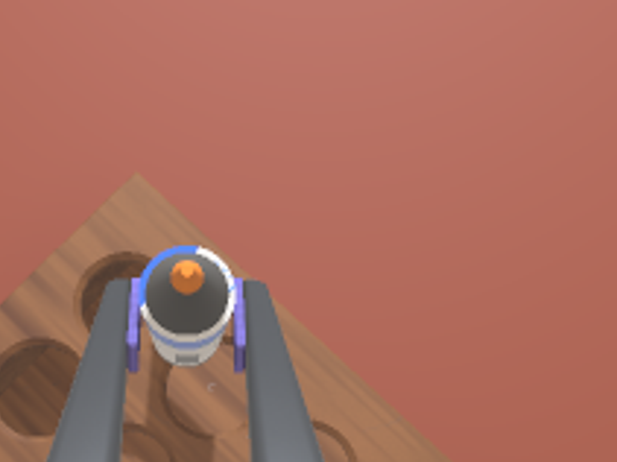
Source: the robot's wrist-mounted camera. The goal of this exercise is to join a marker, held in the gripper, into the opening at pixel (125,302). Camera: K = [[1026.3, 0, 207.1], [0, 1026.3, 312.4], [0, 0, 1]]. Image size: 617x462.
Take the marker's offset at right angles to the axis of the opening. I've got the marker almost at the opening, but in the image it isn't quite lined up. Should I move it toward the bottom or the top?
top

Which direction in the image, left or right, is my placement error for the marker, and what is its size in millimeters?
Right, 15.9 mm

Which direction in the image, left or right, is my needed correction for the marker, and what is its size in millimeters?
Left, 15.9 mm

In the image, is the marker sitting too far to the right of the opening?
Yes

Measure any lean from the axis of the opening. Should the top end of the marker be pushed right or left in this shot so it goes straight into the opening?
Left.

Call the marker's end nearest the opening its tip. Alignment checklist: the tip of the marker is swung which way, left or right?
left

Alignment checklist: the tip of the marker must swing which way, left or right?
right

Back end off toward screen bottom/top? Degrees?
Toward screen bottom, 7°

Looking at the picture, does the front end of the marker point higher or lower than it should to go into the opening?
higher

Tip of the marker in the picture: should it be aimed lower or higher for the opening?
lower
